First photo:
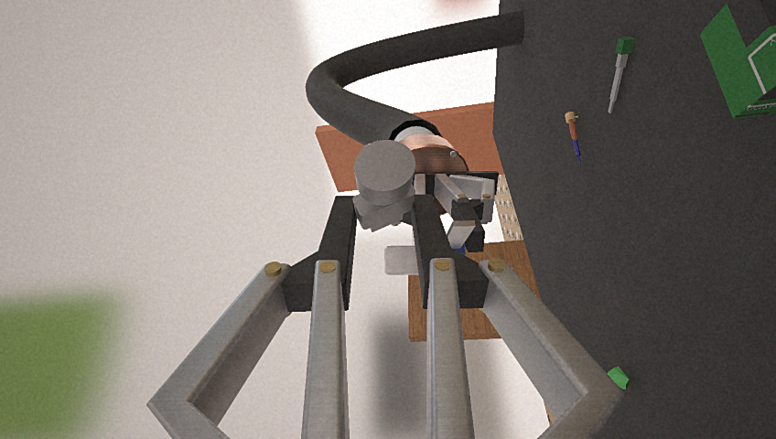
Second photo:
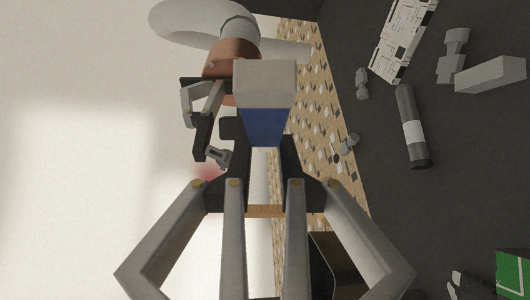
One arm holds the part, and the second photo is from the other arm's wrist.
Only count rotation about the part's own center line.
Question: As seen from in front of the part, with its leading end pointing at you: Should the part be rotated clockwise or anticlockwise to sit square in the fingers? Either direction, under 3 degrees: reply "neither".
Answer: anticlockwise
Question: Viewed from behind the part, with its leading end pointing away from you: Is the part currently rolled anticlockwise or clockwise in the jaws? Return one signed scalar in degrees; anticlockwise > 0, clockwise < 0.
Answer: 24
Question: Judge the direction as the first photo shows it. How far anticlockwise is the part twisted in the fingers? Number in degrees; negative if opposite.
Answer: 24
